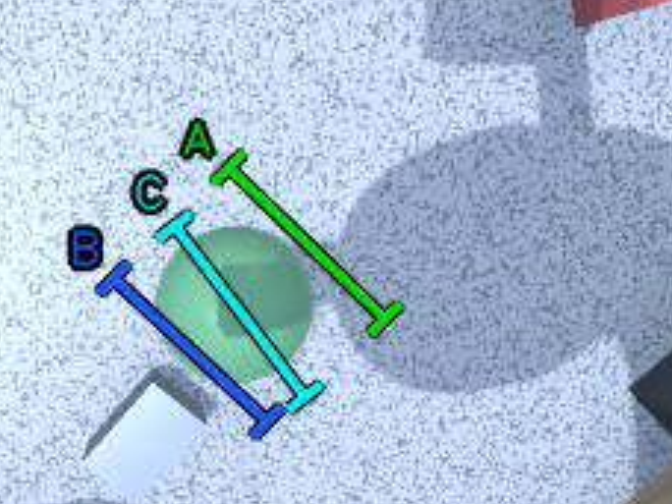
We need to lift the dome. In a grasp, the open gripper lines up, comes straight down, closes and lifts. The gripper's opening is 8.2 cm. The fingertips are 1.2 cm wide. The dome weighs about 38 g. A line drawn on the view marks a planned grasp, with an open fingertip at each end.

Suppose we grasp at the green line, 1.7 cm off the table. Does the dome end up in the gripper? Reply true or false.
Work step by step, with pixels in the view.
Open fingertips: (228, 167) and (384, 318)
Way in: clear.
Between the pads: nothing. They close 0.4 cm to the side of it.
Answer: false
